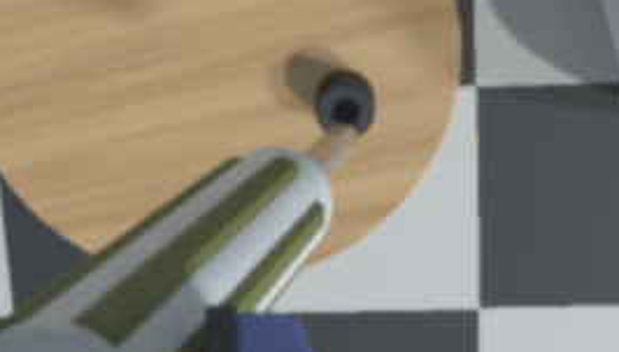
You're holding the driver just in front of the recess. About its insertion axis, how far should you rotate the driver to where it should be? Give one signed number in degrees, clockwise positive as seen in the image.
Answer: -18°
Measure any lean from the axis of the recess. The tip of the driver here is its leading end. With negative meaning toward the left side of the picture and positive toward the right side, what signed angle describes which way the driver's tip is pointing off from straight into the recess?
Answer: +9°
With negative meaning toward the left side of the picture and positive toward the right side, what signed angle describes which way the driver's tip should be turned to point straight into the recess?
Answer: -9°
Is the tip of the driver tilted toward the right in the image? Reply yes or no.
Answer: yes
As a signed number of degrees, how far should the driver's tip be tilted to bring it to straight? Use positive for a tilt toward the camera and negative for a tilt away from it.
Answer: +14°
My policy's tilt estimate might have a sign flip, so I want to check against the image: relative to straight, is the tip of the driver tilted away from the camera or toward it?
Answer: The tip is tilted away from the camera.
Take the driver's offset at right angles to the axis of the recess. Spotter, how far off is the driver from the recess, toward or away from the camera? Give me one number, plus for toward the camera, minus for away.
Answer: +2.7 mm
